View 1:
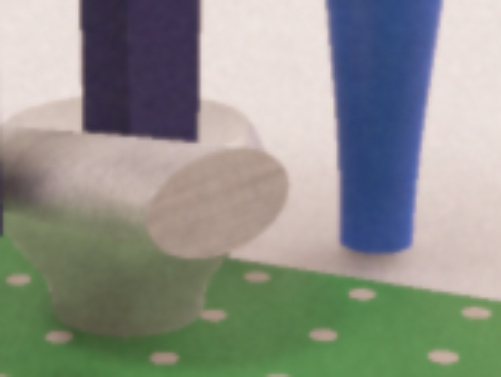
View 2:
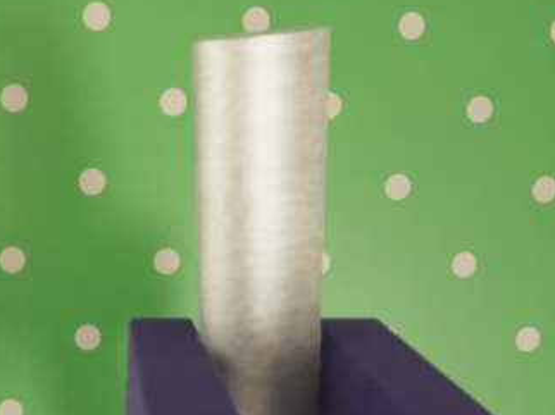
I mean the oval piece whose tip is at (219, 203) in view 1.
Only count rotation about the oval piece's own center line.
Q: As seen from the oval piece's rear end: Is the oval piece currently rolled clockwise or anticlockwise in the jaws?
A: Clockwise
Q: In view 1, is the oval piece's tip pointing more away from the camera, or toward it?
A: Toward
